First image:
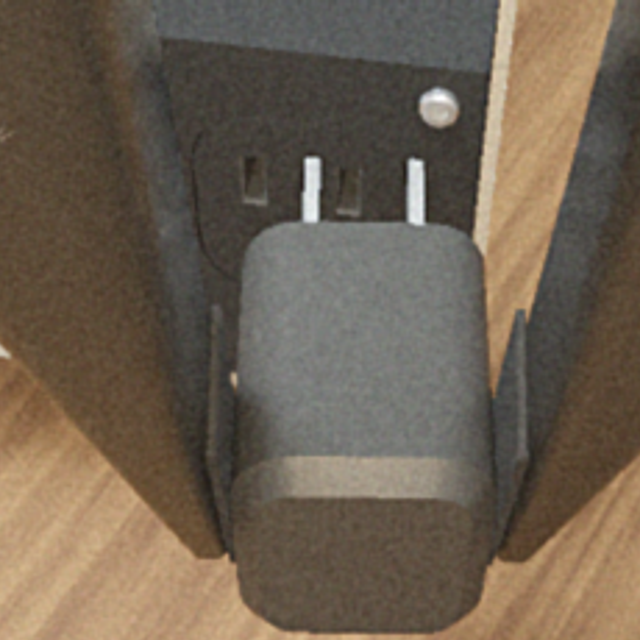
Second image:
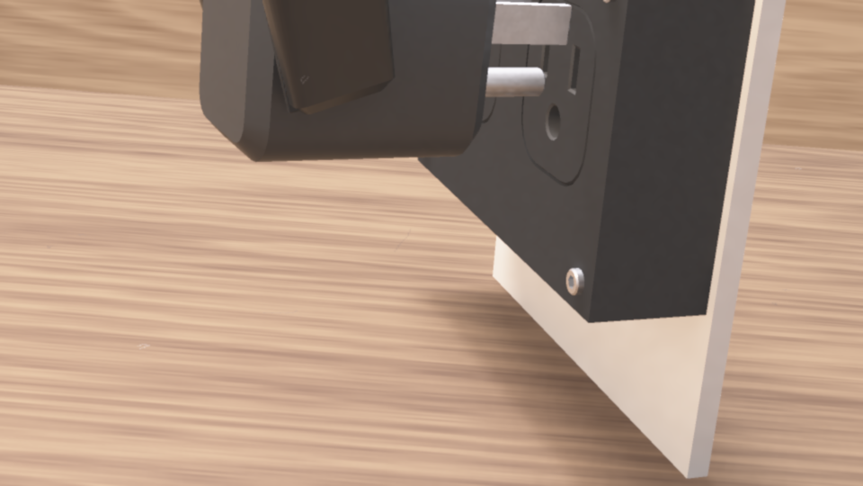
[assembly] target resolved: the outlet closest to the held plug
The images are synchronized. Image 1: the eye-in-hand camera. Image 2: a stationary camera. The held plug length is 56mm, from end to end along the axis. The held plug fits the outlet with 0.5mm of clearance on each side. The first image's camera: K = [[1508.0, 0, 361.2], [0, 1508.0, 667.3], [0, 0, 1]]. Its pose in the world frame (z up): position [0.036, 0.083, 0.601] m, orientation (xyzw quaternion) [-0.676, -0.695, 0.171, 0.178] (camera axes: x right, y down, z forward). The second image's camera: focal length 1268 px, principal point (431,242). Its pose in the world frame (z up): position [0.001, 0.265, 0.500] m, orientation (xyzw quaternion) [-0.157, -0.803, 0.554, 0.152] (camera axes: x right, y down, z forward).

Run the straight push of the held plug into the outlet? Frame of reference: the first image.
No. Swing the held plug's tail end 7.6° left and 3.3° away from the camera, pivoting on its tip. Shift the held plug 7.8 mm left and 10.8 mm away from the camera. Then guide it straight in.
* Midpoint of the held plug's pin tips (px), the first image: (362,209)
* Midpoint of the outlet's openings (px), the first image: (301,214)
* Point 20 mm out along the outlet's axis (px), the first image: (276,326)
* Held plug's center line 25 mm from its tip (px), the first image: (362,357)
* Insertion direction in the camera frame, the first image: [0.14, -0.87, 0.48]
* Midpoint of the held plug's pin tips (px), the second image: (544,47)
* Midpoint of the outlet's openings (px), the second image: (556,89)
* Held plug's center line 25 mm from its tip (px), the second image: (410,45)
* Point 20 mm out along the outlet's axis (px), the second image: (450,90)
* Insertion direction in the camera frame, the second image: [0.95, -0.04, 0.31]
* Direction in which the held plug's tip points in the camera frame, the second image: [0.89, -0.06, 0.45]
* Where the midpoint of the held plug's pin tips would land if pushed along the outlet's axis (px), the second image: (583,48)
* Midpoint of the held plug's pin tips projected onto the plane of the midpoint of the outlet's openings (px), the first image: (370,169)
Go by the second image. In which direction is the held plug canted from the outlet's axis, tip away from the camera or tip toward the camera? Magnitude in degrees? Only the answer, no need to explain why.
8.3° away
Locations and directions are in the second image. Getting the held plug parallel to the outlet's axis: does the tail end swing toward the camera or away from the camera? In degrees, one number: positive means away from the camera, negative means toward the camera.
8.3
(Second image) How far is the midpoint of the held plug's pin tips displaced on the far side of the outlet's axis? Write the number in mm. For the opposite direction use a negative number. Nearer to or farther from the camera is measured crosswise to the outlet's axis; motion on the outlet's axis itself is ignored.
-11.2
